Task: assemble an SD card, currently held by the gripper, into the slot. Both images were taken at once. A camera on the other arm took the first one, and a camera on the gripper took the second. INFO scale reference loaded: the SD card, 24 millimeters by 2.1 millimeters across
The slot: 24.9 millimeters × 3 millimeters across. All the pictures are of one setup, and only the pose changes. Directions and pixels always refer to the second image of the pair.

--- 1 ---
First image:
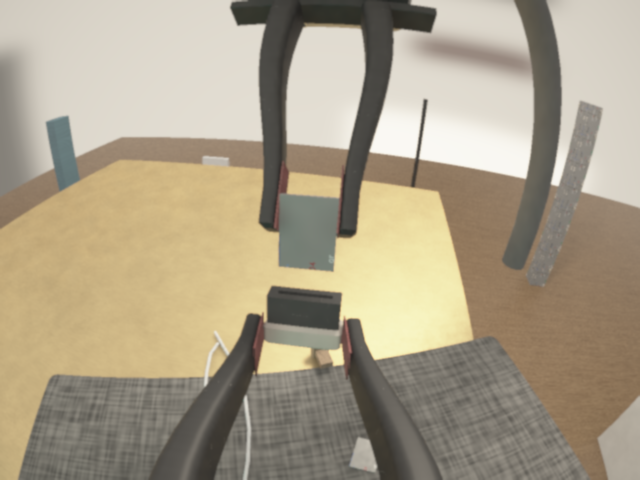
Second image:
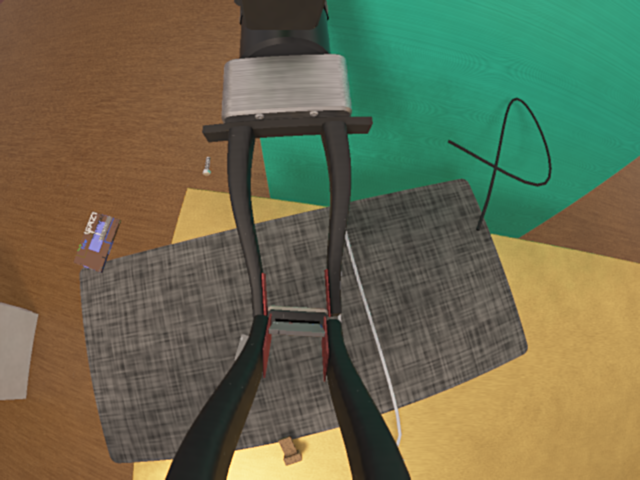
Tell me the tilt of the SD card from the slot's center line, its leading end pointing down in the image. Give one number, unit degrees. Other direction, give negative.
0
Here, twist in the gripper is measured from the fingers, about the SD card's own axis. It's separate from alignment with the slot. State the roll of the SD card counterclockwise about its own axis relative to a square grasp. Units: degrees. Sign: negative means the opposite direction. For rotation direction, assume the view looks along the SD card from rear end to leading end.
0
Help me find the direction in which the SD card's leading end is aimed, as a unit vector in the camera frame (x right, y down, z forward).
[-0.06, 0.14, 0.99]

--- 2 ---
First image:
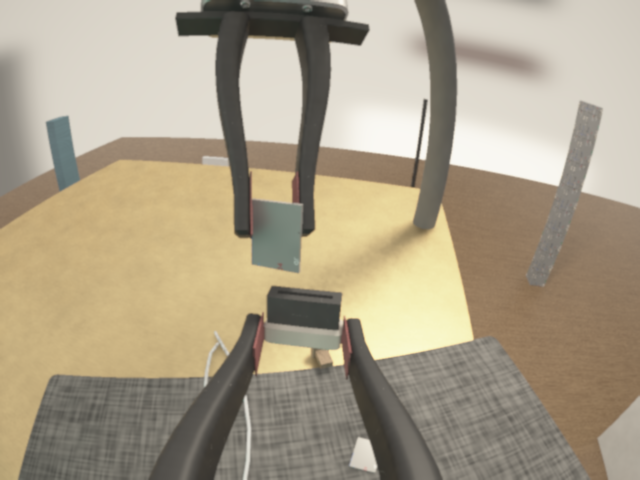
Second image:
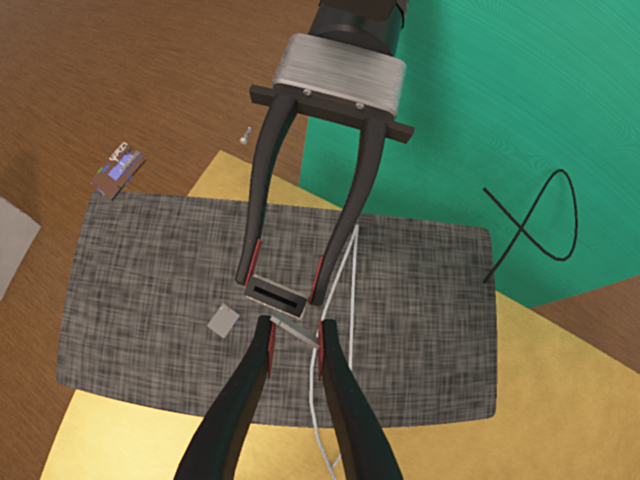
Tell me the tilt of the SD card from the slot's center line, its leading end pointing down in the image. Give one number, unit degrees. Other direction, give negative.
0
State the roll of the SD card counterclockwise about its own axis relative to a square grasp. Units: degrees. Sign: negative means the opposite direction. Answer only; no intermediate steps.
-30
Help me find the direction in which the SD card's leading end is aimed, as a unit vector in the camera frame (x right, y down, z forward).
[-0.06, 0.15, 0.99]

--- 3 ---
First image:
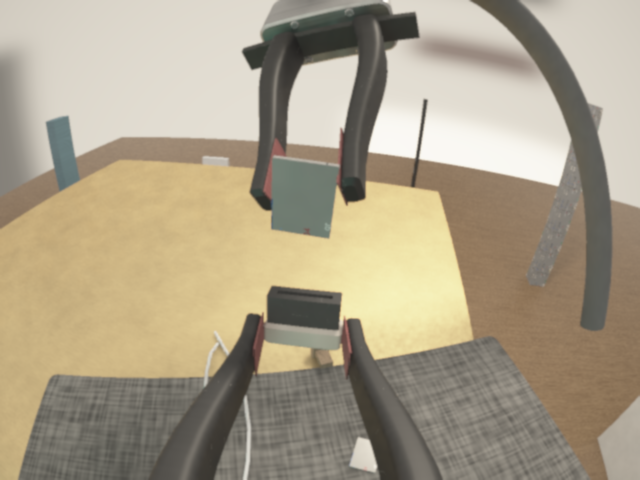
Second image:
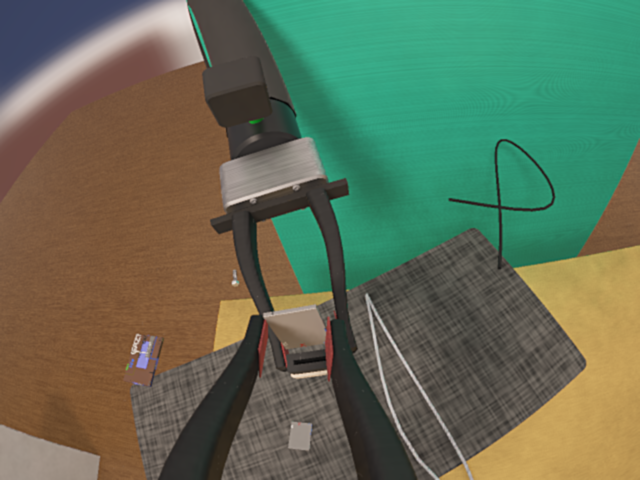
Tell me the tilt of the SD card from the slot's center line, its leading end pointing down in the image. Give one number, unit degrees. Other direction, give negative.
+17
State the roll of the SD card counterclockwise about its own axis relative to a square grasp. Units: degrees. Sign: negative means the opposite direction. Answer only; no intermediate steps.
+3
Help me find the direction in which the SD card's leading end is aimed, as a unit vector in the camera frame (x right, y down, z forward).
[0.24, 0.69, 0.68]

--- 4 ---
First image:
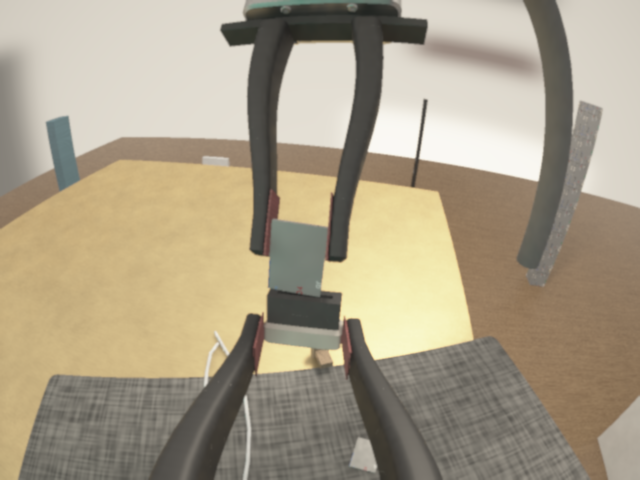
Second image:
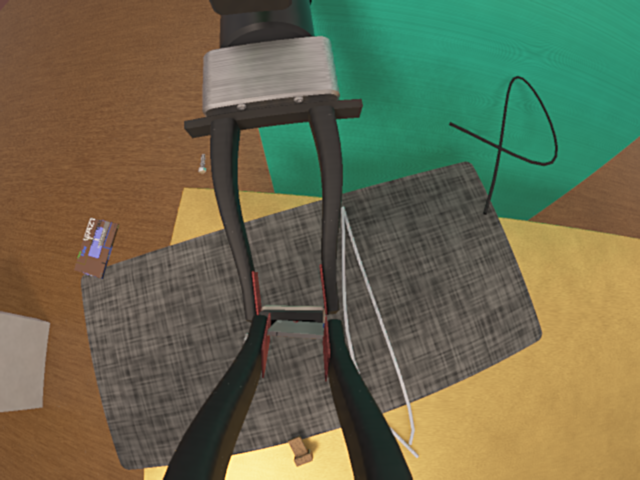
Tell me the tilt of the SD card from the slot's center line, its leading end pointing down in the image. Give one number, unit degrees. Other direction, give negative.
-2
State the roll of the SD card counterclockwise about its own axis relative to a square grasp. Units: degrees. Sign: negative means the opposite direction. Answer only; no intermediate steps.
0
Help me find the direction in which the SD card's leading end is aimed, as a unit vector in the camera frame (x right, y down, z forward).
[0.03, 0.09, 1.00]

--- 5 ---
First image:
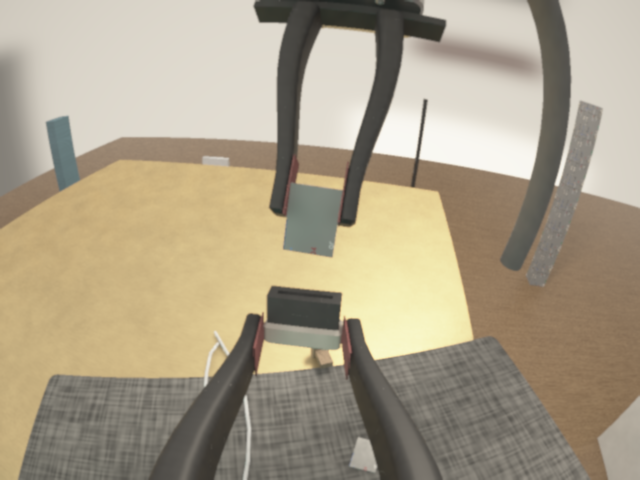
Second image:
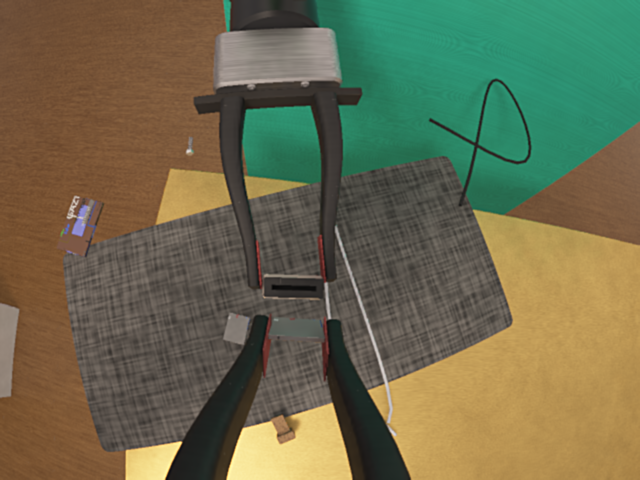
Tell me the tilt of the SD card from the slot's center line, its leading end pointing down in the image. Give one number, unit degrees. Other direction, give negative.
-7
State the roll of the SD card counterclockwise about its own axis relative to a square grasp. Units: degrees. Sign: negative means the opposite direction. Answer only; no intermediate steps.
0
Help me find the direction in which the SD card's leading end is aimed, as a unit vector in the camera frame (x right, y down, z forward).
[-0.05, -0.02, 1.00]

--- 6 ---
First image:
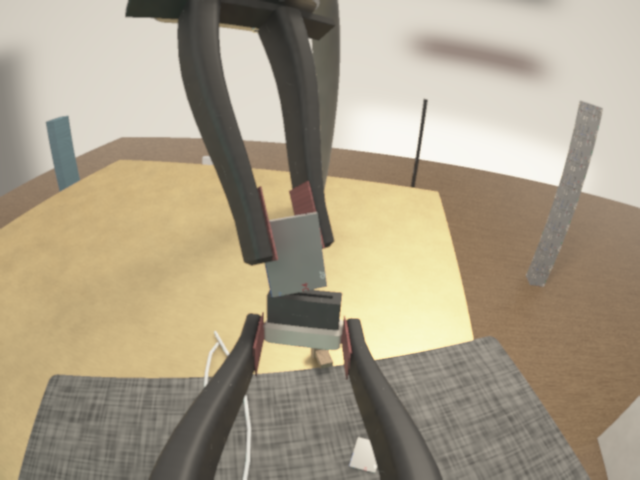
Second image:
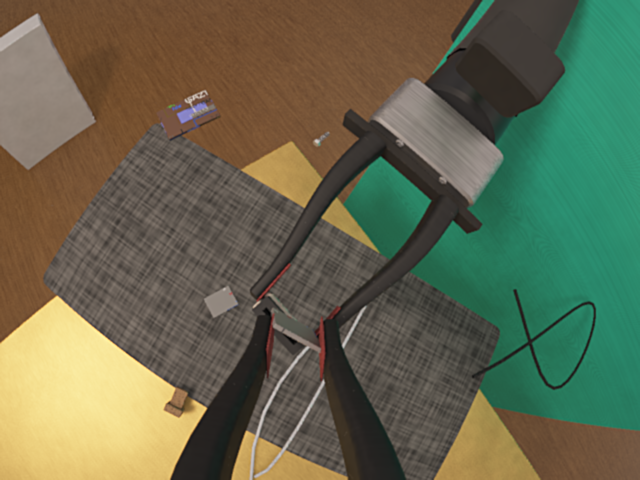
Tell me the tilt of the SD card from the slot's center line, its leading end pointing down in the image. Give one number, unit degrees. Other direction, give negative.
-9
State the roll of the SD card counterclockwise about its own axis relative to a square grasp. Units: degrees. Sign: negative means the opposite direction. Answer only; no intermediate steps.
-28
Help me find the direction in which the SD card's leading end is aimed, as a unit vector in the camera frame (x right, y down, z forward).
[-0.16, -0.02, 0.99]
